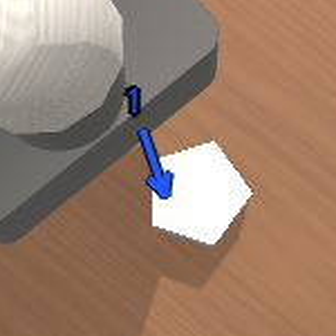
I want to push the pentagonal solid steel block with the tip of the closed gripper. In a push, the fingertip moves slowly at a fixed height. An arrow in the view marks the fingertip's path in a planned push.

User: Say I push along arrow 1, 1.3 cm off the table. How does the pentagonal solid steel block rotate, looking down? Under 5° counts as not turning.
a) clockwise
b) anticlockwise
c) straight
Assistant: b
